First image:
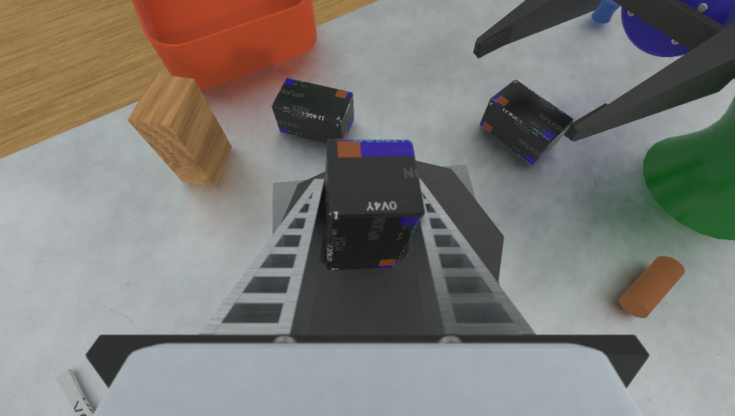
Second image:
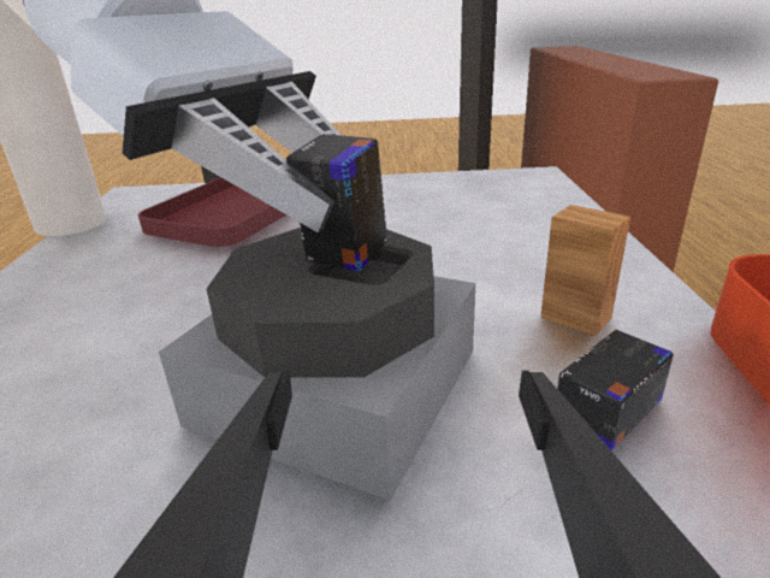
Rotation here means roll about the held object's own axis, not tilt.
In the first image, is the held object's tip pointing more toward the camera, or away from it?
away
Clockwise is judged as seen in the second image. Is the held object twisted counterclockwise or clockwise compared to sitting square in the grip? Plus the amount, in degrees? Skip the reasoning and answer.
counterclockwise, 5.1°
